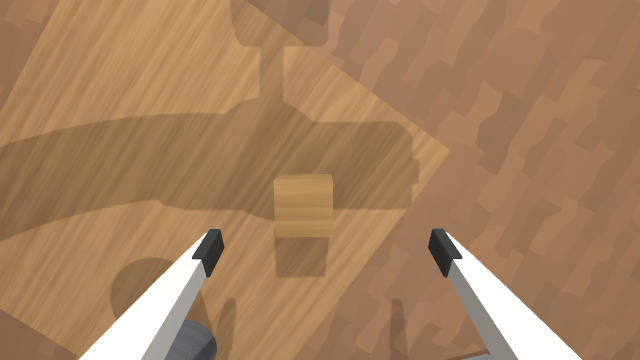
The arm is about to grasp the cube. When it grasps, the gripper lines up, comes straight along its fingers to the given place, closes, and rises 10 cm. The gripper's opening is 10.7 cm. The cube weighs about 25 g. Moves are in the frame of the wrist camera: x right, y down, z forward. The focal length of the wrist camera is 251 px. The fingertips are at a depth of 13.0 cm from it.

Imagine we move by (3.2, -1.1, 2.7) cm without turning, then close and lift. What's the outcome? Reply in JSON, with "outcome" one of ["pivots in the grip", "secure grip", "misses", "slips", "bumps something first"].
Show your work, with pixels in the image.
Open fingertips: (289, 211) and (461, 211)
Their height above the table: 2.6 cm
Way in: a finger hits the cube at (286, 229).
Answer: {"outcome": "bumps something first"}

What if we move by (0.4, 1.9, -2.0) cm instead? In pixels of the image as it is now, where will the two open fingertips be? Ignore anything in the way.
(213, 292) and (458, 292)

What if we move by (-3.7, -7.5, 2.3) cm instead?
(177, 106) and (352, 105)

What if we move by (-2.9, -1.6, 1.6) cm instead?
(184, 205) and (367, 204)

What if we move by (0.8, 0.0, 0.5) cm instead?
(240, 236) and (439, 235)

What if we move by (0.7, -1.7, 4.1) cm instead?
(256, 199) and (412, 198)

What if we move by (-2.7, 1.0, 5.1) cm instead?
(213, 235) and (360, 235)

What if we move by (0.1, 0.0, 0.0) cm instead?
(225, 238) and (432, 238)
